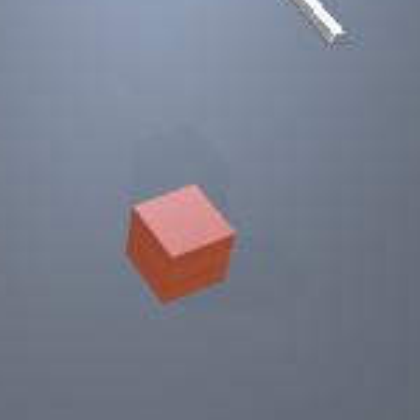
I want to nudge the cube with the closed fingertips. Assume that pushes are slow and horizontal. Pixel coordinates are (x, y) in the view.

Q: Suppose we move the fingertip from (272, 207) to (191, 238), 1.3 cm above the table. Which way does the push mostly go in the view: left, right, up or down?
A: left

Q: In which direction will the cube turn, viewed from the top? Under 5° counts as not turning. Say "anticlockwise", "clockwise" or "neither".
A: neither
